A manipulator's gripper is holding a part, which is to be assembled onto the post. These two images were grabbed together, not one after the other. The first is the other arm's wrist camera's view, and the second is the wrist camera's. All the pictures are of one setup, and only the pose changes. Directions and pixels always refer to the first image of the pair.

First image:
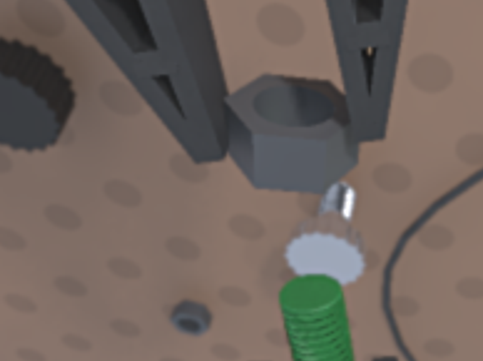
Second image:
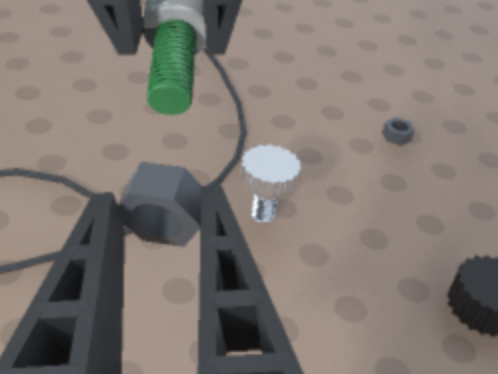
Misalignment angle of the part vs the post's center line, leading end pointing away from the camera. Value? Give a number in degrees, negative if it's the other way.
+6

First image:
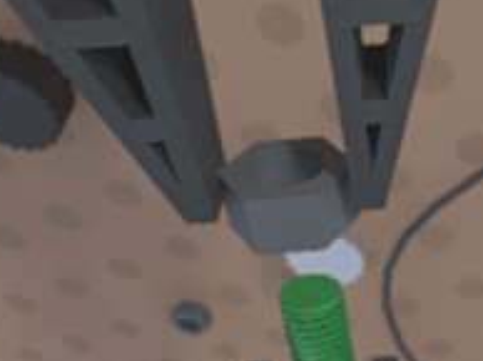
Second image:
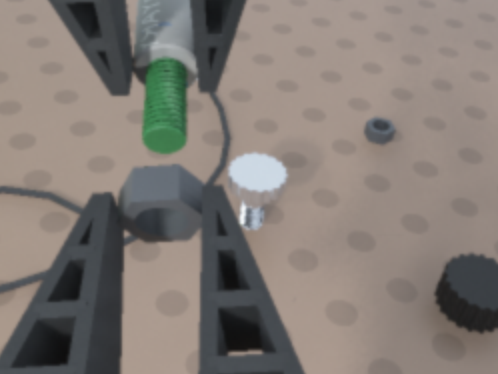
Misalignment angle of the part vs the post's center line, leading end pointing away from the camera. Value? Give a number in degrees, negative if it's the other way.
0

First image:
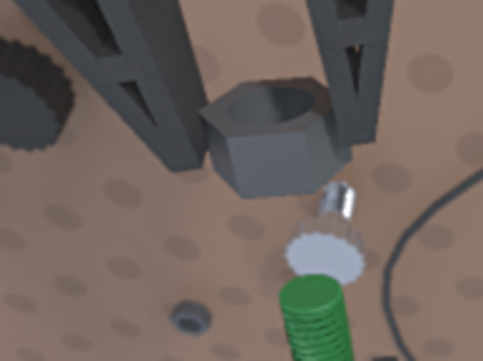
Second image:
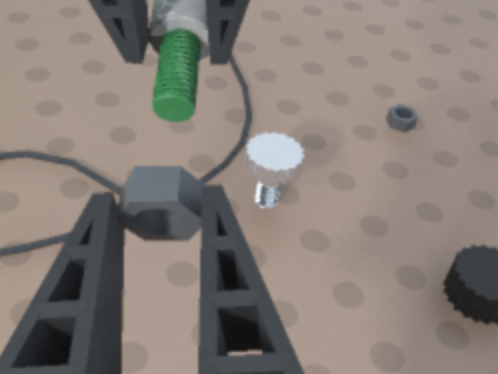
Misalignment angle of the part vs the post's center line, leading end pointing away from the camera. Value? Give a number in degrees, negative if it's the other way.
0

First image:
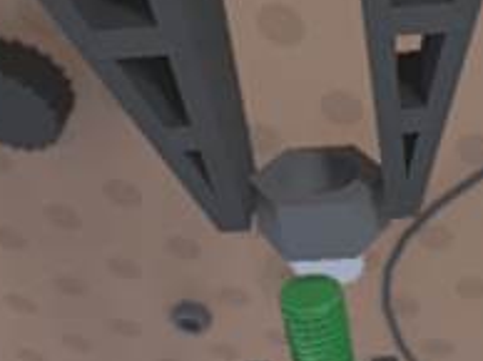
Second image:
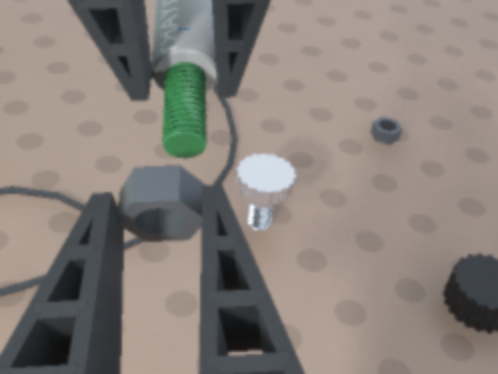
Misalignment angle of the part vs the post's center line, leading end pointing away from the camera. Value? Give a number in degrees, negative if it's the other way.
-1

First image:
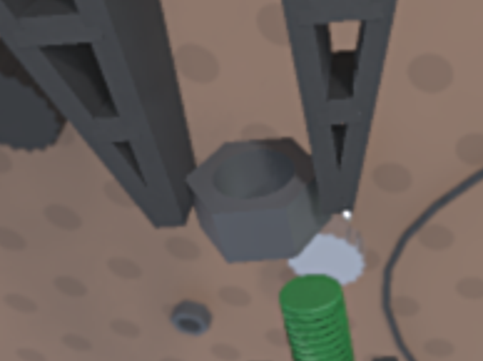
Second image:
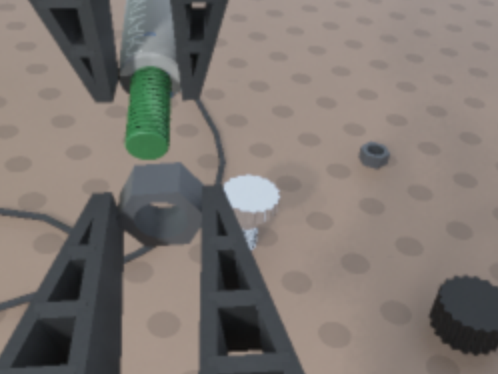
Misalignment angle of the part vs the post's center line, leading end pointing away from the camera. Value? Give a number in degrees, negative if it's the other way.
+6
